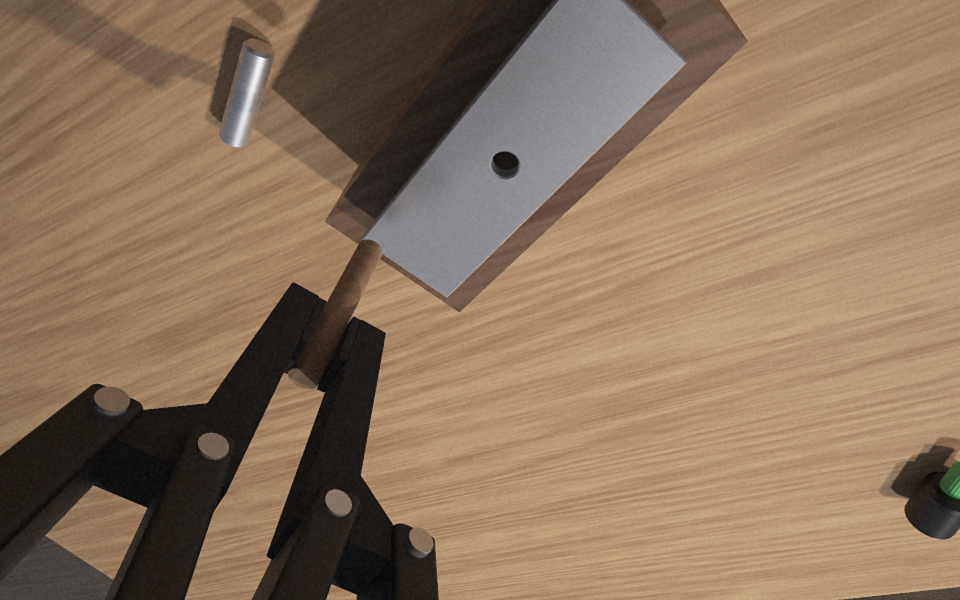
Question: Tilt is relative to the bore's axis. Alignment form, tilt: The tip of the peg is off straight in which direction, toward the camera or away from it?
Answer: The tip is off straight by 5° toward the camera.

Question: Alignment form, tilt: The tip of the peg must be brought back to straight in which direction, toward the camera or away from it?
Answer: The tip must be brought back 5° away from the camera.

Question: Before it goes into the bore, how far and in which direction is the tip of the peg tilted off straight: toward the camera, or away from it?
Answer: 5° toward the camera

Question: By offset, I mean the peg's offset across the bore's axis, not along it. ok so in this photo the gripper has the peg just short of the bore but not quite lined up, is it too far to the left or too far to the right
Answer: too far to the left

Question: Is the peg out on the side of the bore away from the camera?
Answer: Yes

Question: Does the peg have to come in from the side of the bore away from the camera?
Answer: Yes

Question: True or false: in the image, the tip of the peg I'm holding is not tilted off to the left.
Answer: True

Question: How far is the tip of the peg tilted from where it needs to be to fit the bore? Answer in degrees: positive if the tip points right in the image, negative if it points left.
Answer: +2°

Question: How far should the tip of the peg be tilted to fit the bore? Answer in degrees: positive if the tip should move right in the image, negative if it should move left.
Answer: -2°
